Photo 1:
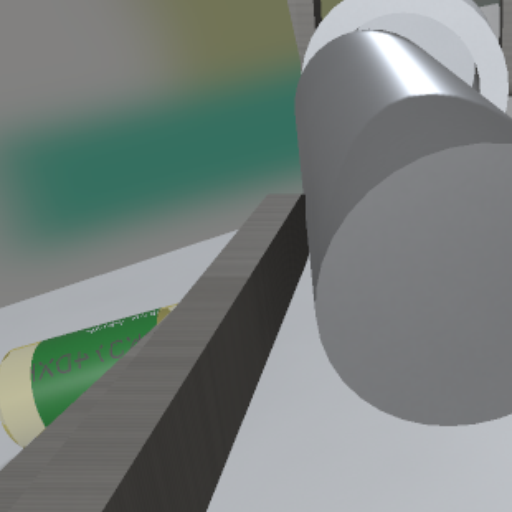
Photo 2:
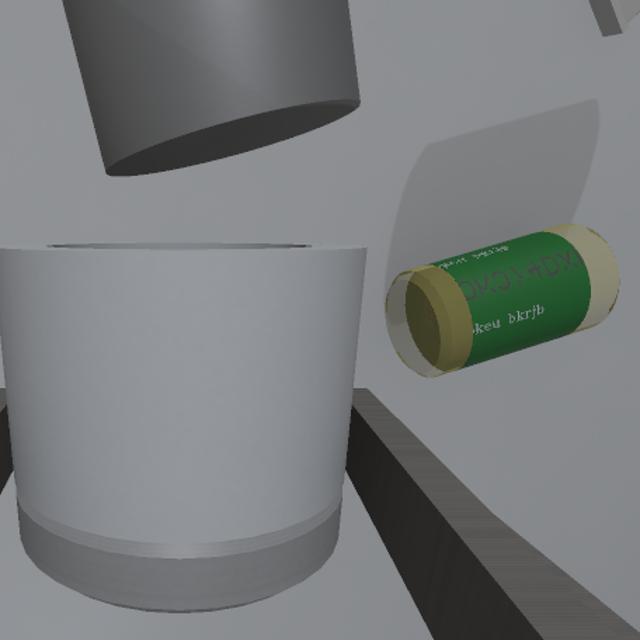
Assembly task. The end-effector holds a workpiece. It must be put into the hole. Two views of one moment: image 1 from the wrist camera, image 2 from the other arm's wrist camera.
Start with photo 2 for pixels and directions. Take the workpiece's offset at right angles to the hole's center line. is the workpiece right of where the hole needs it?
yes
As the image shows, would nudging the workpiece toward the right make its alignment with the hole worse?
Yes
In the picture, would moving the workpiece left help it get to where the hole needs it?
Yes
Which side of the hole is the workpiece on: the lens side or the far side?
the far side
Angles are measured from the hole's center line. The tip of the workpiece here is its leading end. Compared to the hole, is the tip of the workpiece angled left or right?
Right.
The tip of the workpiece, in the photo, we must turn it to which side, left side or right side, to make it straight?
left
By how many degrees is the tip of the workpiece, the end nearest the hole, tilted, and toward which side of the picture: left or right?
13° to the right
